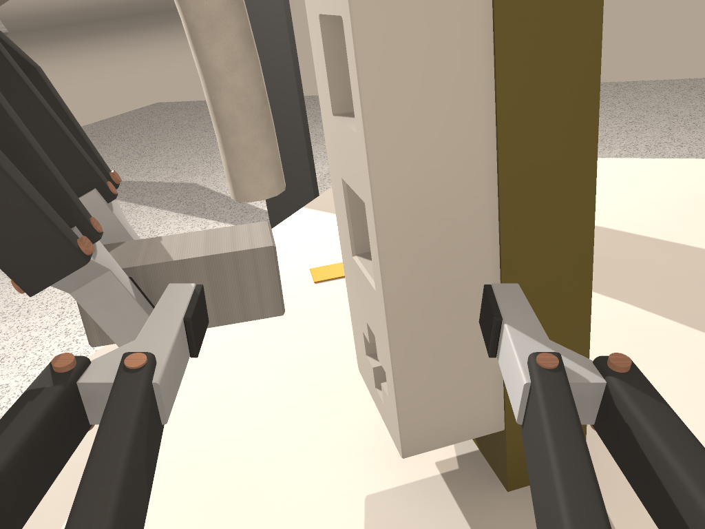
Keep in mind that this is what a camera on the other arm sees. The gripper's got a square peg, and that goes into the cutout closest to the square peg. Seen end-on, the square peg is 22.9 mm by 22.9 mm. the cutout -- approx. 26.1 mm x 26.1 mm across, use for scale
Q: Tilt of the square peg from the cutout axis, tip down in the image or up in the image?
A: down

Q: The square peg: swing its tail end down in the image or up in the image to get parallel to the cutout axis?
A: down

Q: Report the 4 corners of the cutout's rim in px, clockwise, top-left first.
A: (342, 181), (364, 205), (374, 286), (352, 255)

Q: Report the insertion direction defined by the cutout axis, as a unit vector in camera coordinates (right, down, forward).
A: [0.96, -0.21, 0.18]

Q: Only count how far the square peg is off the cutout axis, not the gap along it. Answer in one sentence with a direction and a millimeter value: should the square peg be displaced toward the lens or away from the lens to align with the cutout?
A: It should be displaced 5.8 mm toward the lens.

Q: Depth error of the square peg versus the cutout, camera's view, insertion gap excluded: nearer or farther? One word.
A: farther

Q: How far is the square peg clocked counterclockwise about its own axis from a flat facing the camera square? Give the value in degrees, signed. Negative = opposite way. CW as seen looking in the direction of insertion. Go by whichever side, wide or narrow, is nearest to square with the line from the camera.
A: -23

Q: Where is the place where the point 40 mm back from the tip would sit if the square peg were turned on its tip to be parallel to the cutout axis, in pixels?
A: (147, 294)

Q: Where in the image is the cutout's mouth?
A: (358, 232)

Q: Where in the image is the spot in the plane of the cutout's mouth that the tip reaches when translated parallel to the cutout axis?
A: (357, 248)

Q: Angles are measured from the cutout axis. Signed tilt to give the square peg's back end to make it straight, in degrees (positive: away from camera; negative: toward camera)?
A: -2°

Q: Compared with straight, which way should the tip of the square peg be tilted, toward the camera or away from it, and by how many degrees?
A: Away from the camera, 2°

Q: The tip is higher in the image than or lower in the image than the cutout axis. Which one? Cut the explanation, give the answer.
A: lower

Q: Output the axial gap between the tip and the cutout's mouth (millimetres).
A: 26.2 mm

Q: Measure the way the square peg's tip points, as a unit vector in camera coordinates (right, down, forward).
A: [0.98, -0.15, 0.15]

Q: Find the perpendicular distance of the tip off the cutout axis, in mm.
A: 7.7 mm

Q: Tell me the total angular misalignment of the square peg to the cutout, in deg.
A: 4°
